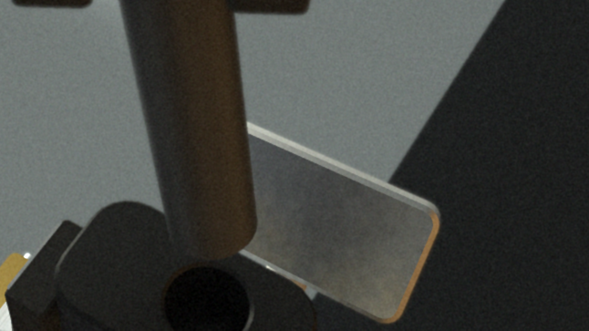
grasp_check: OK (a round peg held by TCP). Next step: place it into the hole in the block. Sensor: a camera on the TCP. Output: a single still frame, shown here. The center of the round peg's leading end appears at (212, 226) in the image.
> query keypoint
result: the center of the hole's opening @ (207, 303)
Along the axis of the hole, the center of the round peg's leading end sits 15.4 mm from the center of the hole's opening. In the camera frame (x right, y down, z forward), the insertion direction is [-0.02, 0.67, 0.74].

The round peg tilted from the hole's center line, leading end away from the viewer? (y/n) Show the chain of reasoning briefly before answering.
Leading end at (212, 226)
30 mm back along its center line: (187, 70)
If it were straight, that would be at (230, 95)
The difference has a component of 23.7 px away from the viewer
At about 6.01 px/mm, that's 23.7 / 6.01 = 3.9 mm
Its tail end leans asin(3.9 / 30) = 7° that way, so its leading end points toward the viewer
Answer: No
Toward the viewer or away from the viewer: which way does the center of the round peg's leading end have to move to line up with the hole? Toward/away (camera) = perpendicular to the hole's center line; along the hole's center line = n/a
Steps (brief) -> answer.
Leading end at (212, 226), hole at (207, 303)
Gap along the axis ≈ 15.4 mm
Pushed straight in, it lands at (206, 276)
Its miss has a component of 26.5 px away from the viewer
Scale that way ≈ 5.66 px/mm
Offset = 26.5 / 5.66 = 4.7 mm
Answer: Toward
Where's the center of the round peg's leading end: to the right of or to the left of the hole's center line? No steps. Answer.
Left
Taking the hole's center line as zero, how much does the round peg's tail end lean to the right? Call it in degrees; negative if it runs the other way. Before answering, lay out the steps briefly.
Leading end at (212, 226)
30 mm back along its center line: (187, 70)
If it were straight, that would be at (230, 95)
The difference has a component of 47.0 px to the left
At about 8.06 px/mm, that's 47.0 / 8.06 = 5.8 mm
Its tail end leans asin(5.8 / 30) = 11° that way, so its leading end points to the right
Answer: -11
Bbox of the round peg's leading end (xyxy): [173, 196, 253, 259]
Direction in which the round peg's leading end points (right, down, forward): [0.15, 0.78, 0.61]
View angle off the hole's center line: 27°
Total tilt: 14°
